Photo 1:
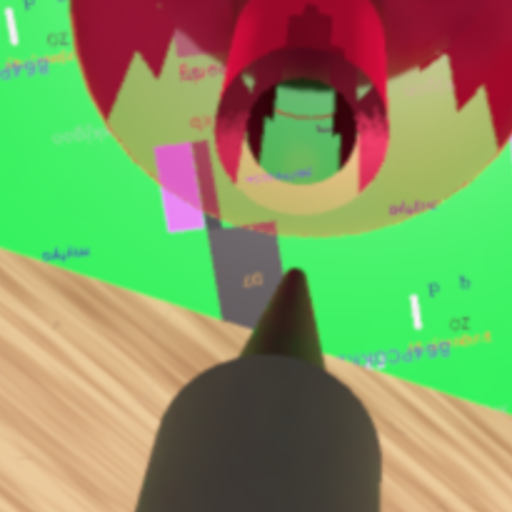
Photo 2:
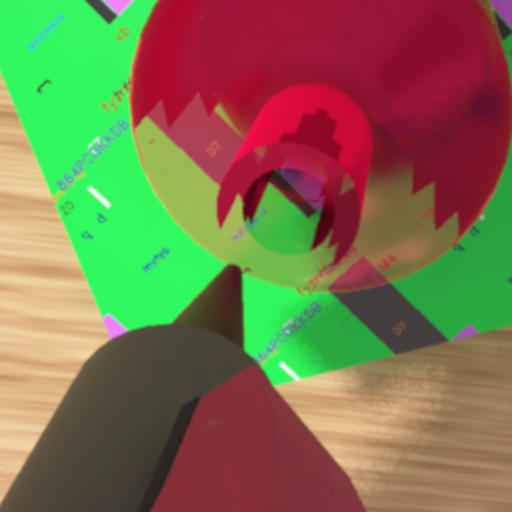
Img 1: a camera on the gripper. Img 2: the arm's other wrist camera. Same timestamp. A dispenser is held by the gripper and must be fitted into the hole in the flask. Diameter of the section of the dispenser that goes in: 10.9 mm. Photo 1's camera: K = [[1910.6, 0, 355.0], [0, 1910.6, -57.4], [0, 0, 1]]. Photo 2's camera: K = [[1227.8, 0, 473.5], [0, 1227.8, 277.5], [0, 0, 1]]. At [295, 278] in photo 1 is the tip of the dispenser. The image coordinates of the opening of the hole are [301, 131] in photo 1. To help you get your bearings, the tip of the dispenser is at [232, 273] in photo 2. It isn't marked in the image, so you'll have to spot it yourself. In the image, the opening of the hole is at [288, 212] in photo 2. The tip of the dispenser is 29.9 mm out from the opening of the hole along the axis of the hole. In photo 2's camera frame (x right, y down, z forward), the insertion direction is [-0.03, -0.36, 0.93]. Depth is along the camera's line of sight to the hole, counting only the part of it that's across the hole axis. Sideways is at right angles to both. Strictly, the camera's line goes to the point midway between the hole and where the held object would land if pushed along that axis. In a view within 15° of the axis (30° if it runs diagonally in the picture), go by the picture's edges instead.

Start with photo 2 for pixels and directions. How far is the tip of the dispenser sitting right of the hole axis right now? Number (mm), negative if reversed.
-3.5
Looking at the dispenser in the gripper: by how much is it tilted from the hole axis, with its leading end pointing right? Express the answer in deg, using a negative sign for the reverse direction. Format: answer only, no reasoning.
-1
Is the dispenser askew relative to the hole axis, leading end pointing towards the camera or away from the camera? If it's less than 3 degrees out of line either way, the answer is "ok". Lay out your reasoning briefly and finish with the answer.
Leading end at [232, 273]
30 mm back along its center line: [183, 400]
If it were straight, that would be at [175, 406]
The difference has a component of 8.4 px towards the camera
At about 10.86 px/mm, that's 8.4 / 10.86 = 0.8 mm
Its rear end leans asin(0.8 / 30) = 2° that way, so its leading end points away from the camera
Answer: ok
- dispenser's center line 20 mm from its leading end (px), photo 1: [280, 376]
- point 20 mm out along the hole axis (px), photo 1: [295, 198]
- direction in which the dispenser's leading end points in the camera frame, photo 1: [0.03, -0.22, 0.98]
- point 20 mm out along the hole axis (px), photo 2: [269, 268]
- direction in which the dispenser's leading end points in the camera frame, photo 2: [-0.05, -0.35, 0.94]
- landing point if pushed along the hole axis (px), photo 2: [268, 188]
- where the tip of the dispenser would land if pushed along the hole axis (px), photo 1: [304, 168]
